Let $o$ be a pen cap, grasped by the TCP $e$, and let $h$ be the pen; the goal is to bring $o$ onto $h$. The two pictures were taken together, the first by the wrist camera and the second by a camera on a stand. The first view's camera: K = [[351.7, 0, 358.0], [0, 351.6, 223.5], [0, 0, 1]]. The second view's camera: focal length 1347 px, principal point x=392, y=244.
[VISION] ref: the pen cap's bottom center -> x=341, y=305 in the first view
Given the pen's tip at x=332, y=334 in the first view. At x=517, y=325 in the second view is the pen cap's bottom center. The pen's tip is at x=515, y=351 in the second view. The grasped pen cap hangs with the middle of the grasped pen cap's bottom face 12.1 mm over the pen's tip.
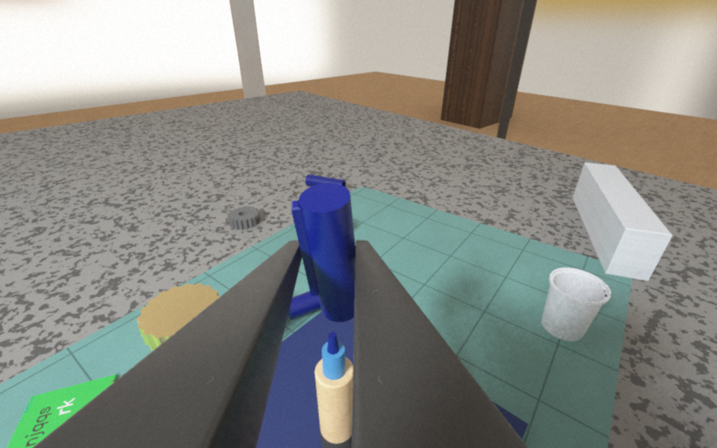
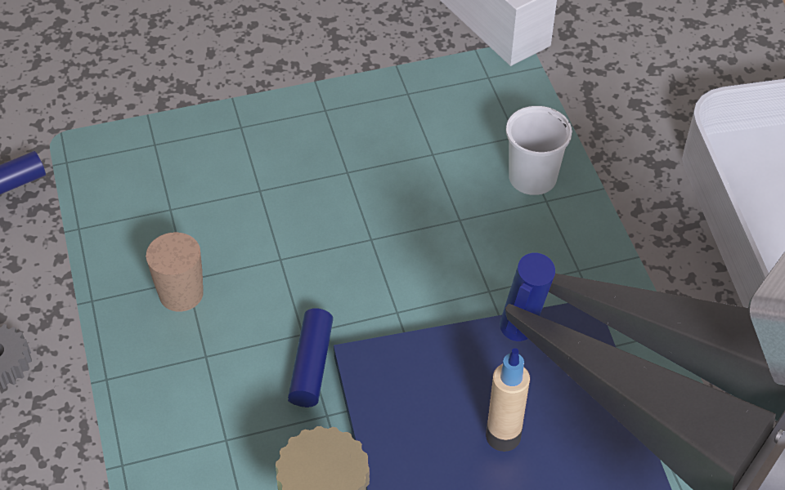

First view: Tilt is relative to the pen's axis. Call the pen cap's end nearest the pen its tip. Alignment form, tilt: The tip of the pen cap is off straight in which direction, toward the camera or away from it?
The tip is off straight by 8° away from the camera.

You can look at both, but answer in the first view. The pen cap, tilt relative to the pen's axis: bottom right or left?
Right

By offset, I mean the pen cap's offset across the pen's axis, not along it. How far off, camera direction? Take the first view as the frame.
2.2 mm too far from the camera.

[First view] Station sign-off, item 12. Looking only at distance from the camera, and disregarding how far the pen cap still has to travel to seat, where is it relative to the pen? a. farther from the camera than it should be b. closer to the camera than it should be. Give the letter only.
a

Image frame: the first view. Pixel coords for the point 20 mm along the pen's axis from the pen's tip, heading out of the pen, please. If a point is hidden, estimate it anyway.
x=330, y=294

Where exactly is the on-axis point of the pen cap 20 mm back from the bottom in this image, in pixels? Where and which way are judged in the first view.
x=335, y=266

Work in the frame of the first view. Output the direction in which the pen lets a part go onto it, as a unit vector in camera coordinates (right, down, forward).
[0.00, 0.86, 0.51]

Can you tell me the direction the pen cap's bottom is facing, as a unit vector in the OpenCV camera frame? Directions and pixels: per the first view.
[0.07, 0.78, 0.62]

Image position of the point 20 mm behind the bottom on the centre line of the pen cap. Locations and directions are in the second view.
x=524, y=302

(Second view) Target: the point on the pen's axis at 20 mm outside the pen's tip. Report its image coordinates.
x=519, y=323

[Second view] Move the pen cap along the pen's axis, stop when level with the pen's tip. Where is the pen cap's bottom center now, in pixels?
x=514, y=342

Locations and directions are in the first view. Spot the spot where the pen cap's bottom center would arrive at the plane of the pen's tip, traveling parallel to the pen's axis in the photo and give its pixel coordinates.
x=341, y=329

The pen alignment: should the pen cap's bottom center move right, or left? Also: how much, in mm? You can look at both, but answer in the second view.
0.7 mm right

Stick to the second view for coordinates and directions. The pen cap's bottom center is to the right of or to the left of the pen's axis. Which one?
Left

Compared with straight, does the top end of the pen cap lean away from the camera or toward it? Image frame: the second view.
toward
